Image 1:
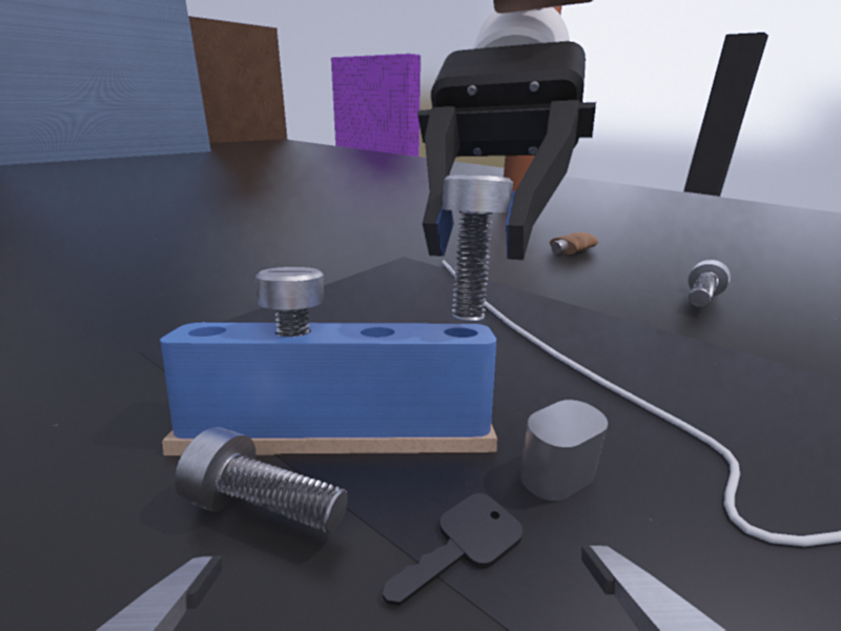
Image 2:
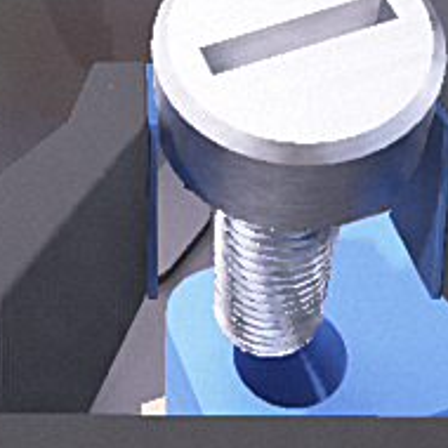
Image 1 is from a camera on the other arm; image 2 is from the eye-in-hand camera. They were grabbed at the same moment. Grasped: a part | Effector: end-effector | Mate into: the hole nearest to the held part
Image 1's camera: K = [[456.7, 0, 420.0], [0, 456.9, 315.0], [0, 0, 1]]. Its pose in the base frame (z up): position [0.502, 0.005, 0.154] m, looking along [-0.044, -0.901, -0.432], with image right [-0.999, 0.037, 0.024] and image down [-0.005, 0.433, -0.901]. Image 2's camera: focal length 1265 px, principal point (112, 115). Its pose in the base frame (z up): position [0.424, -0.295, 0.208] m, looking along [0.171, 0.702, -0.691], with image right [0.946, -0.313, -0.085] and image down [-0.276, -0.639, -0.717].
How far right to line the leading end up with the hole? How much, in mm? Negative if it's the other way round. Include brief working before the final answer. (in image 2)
Leading end at (267, 308), hole at (290, 355)
Gap along the axis ≈ 9.0 mm
Pushed straight in, it lands at (263, 336)
Its miss has a component of 29.7 px left
Scale that way ≈ 6.76 px/mm
Offset = 29.7 / 6.76 = 4.4 mm
So: 4.4
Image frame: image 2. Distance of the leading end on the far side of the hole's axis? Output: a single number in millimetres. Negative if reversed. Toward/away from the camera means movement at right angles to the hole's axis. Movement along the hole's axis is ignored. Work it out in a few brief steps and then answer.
Image 2: leading end at (267, 308), hole at (290, 355)
Image 1: leading end at (468, 317), hole at (460, 332)
Let g be the gap along the axis, d the offset away from image 2's camera, and s the offset to the right in image 2
s ≈ -4.4 mm
In image 2 it looks 5.8 mm out along the axis: 0.44 g + 0.9 d + 0.02 s = 5.8
In image 1 it looks 7.5 mm out along the axis: 0.96 g - 0.27 d + 0.12 s = 7.5
Solving: g = 9.0 mm, d = 2.2 mm
So: 2.2
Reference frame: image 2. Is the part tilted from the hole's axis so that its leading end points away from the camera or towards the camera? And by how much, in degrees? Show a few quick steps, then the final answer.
If it were straight, the part would be seen about 28° from end-on
It's seen about 26° from end-on
Its back end leans 28 - 26 = 2° towards the camera, so its leading end points away from the camera
So: away, 2 degrees
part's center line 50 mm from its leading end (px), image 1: (475, 210)
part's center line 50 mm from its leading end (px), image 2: (290, 111)
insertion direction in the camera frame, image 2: [0.03, 0.59, 0.81]
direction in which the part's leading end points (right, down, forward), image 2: [0.05, 0.57, 0.82]
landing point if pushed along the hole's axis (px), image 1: (467, 334)
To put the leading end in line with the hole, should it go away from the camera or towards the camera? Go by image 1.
away
